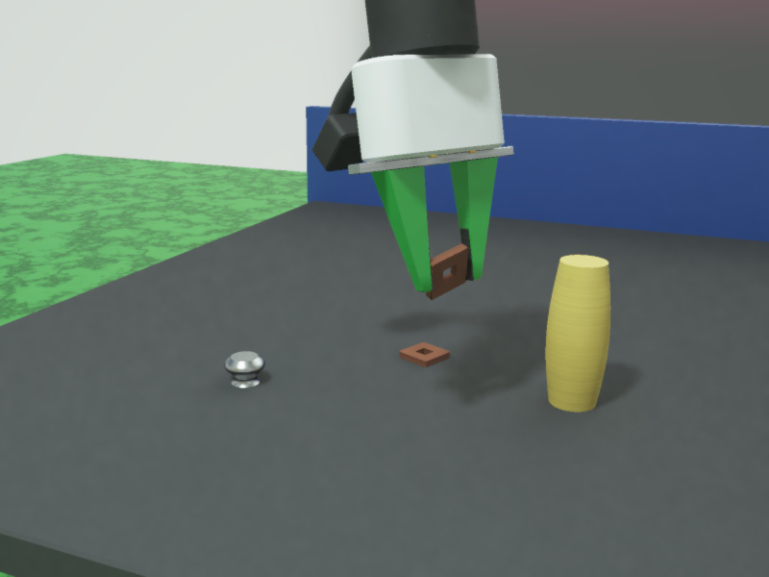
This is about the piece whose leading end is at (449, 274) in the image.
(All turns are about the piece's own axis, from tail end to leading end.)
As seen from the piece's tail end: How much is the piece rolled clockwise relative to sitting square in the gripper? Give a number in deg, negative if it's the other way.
16
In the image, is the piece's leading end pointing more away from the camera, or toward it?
Toward
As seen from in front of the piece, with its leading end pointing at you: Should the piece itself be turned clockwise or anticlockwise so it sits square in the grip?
Clockwise
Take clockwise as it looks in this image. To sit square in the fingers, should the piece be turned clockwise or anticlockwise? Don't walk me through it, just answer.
Clockwise
